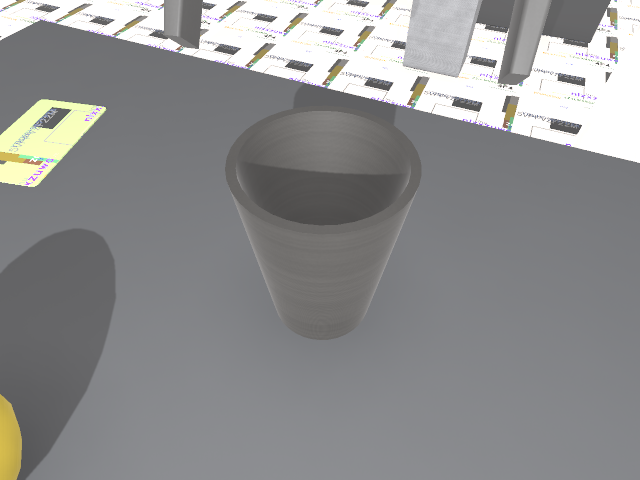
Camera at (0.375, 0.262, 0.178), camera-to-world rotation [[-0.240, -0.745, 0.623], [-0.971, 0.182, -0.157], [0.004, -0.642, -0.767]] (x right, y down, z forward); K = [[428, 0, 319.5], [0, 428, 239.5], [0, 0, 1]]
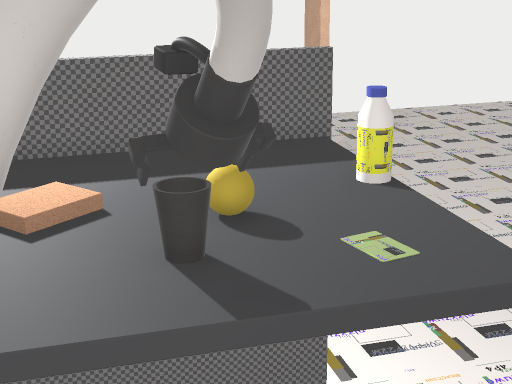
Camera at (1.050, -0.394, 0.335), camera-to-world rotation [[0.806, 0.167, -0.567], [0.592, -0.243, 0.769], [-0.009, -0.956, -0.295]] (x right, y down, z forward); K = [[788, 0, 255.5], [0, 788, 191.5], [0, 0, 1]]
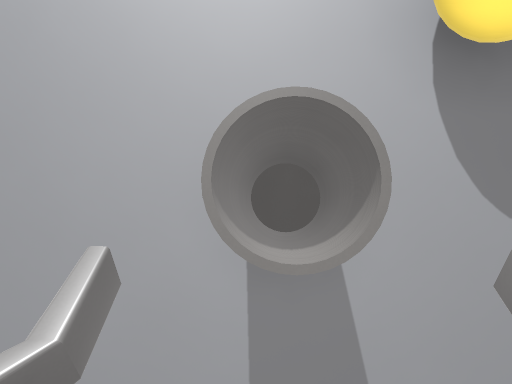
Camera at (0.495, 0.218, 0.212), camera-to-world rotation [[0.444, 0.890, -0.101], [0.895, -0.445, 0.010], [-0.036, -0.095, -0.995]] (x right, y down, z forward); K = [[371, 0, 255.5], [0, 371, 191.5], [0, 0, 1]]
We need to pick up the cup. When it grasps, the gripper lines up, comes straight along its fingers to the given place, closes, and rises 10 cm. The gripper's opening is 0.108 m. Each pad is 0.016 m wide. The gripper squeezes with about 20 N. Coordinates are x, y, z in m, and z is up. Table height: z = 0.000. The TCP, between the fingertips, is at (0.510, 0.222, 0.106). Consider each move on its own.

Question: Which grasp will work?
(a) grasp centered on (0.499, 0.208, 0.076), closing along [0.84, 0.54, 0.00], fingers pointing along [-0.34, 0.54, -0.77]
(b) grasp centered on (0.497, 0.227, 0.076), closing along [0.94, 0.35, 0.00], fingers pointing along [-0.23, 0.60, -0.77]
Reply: (b)

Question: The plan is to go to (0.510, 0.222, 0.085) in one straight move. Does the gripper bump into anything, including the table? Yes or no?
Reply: No

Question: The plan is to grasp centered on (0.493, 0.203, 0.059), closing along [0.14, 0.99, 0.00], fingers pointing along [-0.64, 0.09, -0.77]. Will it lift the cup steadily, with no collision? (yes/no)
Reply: no
